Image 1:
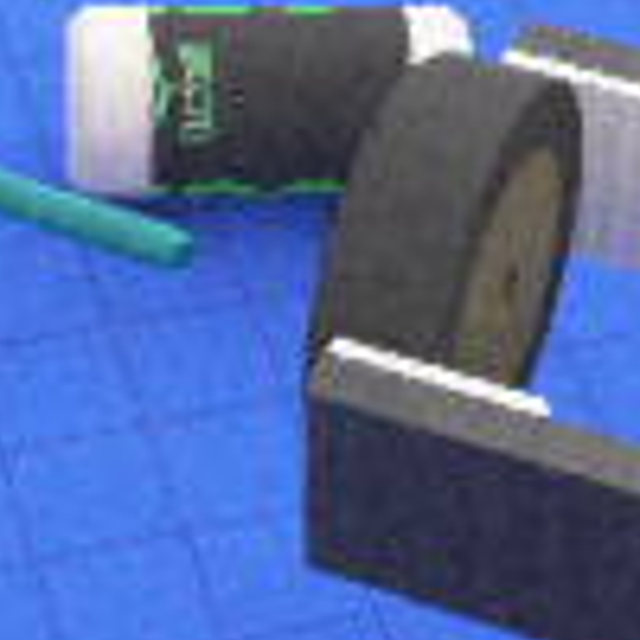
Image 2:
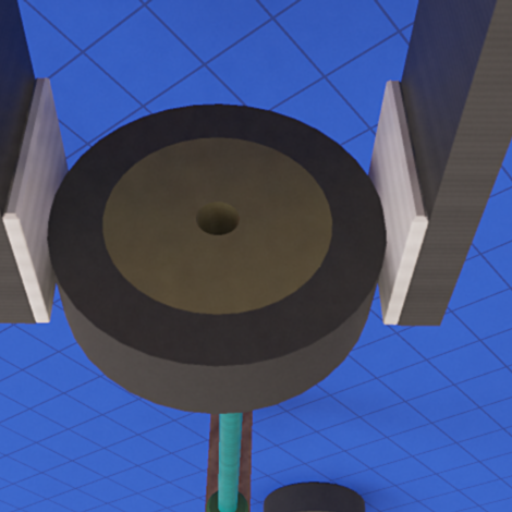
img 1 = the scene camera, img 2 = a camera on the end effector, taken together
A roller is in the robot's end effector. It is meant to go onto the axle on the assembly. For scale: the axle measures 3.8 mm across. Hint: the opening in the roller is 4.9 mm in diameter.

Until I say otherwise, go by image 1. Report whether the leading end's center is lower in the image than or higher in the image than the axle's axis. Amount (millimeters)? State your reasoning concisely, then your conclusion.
Leading end at [386, 258], axle at [188, 255]
Gap along the axis ≈ 17.8 mm
Pushed straight on, it lands at [200, 198]
Its miss has a component of 58.6 px toward the top of the picture
Scale that way ≈ 11.34 px/mm
Offset = 58.6 / 11.34 = 5.2 mm
=> 5.2 mm higher
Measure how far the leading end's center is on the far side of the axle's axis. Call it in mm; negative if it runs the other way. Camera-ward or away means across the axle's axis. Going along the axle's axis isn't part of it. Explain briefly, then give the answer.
Image 1: leading end at [386, 258], axle at [188, 255]
Image 2: leading end at [217, 277], axle at [234, 328]
Let g be the gap along the axis, d the offset away from image 1's camera, and s the offset downward in image 1
s ≈ -5.2 mm
In image 1 it looks 16.4 mm out along the axis: 0.95 g + 0.31 d = 16.4
In image 2 it looks -2.3 mm across the axis (right is positive): -0.71 d + 0.7 s = -2.3
Solving: g = 17.9 mm, d = -1.9 mm
=> -1.9
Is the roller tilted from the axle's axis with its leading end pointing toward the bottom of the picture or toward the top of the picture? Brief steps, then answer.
Leading end at [386, 258]
10 mm back along its center line: [494, 289]
If it were straight, that would be at [493, 293]
The difference has a component of 4.5 px toward the top of the picture
At about 11.64 px/mm, that's 4.5 / 11.64 = 0.4 mm
Its tail end leans asin(0.4 / 10) = 2° that way, so its leading end points toward the bottom of the picture
=> down
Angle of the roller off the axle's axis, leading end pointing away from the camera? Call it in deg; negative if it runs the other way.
2
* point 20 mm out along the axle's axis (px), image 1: [396, 324]
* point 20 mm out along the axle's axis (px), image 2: [238, 236]
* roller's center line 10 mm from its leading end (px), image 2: [217, 225]
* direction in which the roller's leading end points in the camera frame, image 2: [-0.02, 0.60, 0.80]
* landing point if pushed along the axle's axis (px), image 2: [216, 356]
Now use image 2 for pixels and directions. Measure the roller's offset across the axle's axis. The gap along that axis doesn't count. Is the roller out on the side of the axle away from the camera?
No
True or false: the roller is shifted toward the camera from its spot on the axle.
True
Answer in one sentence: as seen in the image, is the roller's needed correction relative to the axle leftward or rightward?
Its needed correction is rightward.
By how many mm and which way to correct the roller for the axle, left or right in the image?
2.4 mm right
